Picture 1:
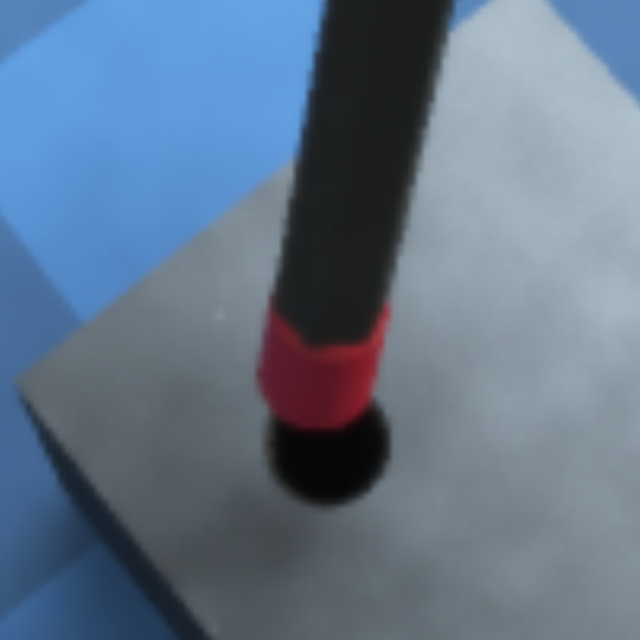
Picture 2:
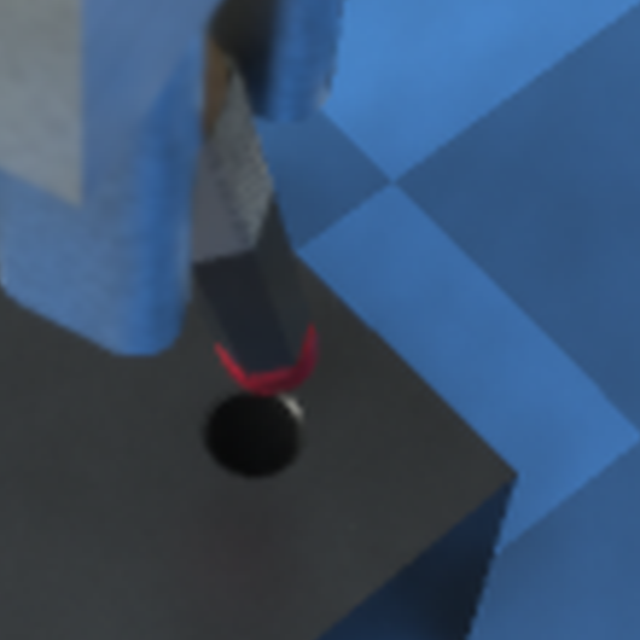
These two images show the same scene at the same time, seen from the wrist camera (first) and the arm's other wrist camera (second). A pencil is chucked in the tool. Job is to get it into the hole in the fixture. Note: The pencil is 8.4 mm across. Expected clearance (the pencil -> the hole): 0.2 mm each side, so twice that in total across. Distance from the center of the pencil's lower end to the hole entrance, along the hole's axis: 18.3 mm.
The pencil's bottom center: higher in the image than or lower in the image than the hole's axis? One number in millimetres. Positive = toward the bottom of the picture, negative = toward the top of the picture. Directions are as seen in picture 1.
-0.5
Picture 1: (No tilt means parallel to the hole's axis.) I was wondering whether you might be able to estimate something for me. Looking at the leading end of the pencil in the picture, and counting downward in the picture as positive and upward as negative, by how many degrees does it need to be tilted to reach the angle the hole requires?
-18°
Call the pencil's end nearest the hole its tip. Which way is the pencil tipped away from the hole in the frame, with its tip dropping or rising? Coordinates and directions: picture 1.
dropping
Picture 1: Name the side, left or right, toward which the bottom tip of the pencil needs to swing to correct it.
right
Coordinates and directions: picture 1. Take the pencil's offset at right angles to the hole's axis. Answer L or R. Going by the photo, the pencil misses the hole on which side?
L
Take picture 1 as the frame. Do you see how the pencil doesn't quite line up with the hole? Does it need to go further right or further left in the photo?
It needs to go further right.
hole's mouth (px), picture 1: (327, 442)
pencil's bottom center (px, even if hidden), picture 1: (314, 383)
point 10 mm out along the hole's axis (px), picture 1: (326, 415)
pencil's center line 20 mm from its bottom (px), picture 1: (345, 228)
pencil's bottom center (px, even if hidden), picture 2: (271, 349)
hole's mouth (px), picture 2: (254, 431)
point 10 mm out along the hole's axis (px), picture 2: (257, 384)
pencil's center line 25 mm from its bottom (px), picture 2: (252, 304)
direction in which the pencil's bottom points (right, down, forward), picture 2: [0.13, 0.15, 0.98]
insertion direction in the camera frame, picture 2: [0.02, 0.46, 0.89]
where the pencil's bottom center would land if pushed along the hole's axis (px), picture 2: (263, 436)
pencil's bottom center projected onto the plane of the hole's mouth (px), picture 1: (316, 435)
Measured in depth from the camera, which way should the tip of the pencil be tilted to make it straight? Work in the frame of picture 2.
Toward the camera
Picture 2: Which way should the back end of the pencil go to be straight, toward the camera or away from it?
Away from the camera, by 19°.
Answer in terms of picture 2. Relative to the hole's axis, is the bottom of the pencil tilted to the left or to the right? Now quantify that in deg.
right, 4 degrees
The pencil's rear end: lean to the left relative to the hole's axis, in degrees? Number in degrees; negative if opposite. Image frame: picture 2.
4
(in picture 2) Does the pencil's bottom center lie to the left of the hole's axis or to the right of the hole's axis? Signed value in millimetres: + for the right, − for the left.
0.9
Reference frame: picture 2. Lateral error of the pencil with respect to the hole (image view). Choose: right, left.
Right
